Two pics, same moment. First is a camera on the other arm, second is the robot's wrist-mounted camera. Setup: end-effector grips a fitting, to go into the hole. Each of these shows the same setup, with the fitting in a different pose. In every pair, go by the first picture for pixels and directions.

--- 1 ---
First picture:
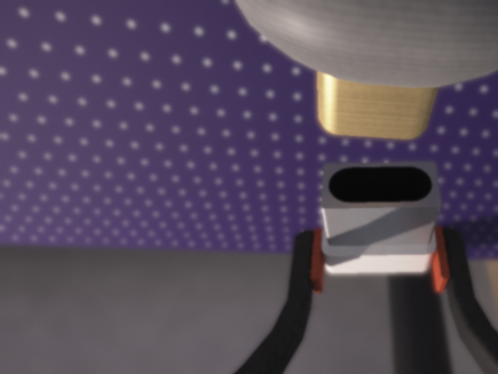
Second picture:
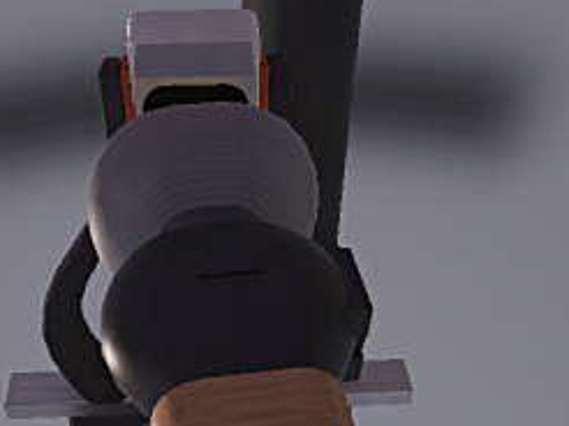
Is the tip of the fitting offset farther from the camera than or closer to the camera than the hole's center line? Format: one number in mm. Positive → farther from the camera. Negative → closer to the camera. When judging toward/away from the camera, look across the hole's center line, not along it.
1

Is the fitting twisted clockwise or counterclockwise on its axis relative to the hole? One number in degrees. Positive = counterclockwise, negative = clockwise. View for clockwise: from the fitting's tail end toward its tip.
0

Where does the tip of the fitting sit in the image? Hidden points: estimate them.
[372, 123]

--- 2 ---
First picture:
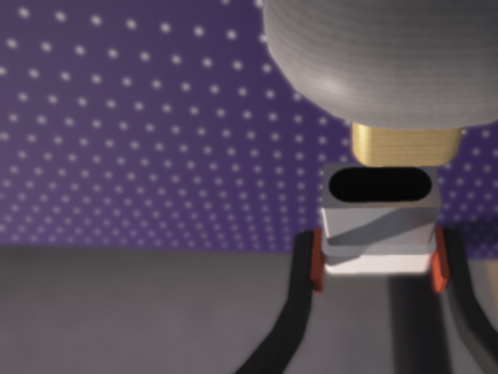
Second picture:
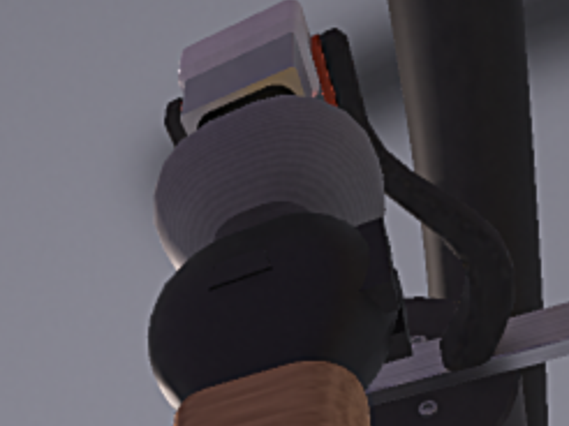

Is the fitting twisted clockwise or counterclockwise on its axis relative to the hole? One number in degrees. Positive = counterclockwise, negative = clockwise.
0

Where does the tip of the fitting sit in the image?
[404, 152]

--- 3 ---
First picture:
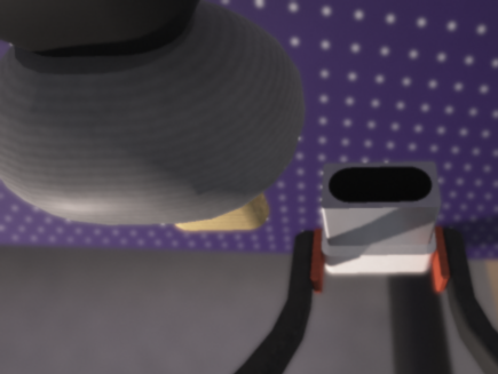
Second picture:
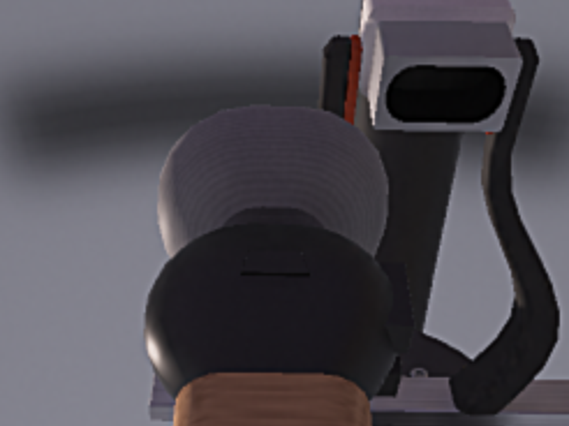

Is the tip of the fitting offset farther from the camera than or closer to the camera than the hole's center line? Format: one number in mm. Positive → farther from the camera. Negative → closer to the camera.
0

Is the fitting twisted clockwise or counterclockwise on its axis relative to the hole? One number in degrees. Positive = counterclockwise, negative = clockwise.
0

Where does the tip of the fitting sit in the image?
[222, 216]

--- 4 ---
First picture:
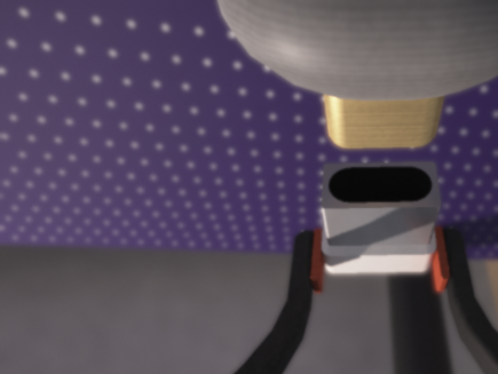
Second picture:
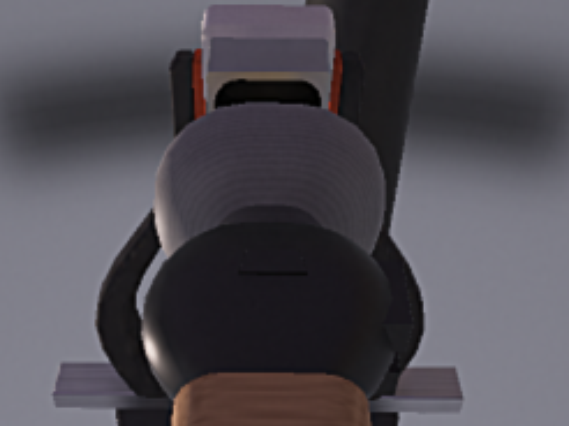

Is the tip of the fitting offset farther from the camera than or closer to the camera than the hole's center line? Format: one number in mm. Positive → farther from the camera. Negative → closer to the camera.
0

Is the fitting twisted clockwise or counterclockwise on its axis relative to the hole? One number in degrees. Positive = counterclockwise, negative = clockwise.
0

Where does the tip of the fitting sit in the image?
[382, 134]

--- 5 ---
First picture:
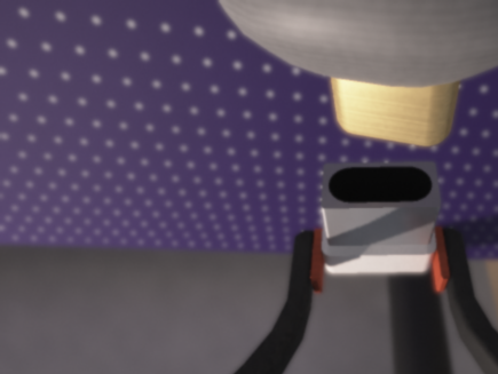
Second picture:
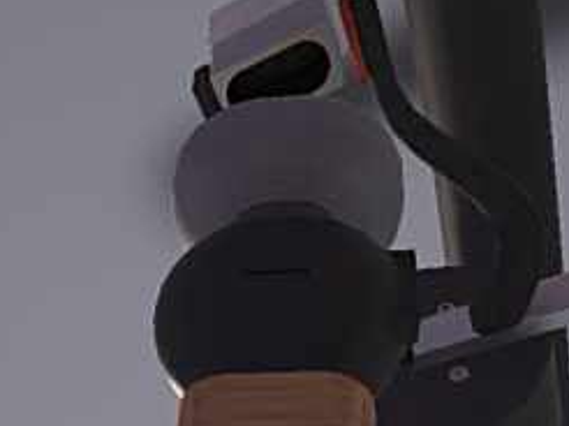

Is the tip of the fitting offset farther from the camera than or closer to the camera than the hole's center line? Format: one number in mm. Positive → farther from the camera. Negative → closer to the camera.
-2

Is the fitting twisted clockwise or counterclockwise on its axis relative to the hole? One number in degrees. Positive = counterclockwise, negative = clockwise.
-19

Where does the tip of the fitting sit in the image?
[392, 125]

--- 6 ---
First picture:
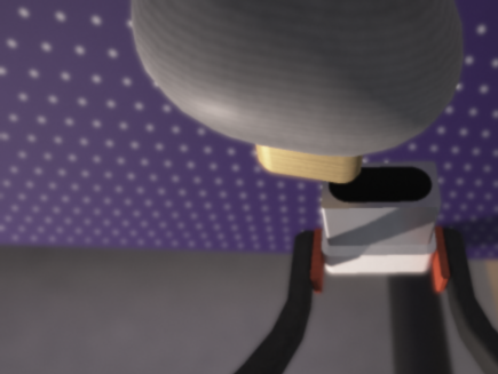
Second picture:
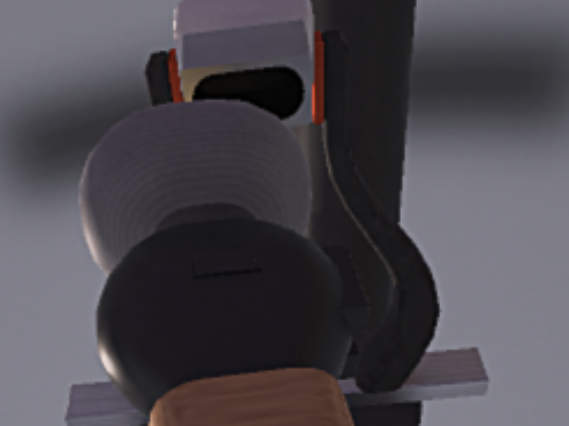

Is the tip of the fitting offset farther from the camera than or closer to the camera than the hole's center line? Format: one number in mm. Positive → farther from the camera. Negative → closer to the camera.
-1

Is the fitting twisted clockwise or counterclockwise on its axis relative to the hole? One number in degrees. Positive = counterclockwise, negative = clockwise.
-6

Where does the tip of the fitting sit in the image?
[310, 164]
